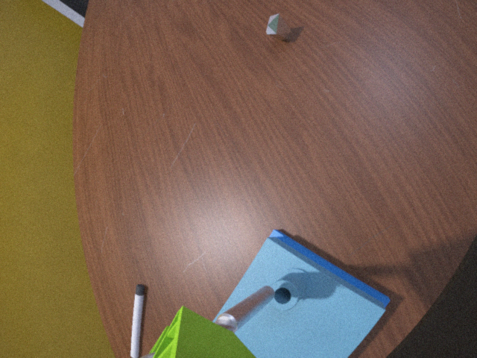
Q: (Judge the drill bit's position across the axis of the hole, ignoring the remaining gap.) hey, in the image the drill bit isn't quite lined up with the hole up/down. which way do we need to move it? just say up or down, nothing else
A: down
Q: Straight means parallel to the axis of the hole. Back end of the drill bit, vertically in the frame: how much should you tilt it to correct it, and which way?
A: 2°, up
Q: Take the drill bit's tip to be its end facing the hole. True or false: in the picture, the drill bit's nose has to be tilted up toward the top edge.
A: False
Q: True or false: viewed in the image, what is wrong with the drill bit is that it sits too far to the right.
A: False
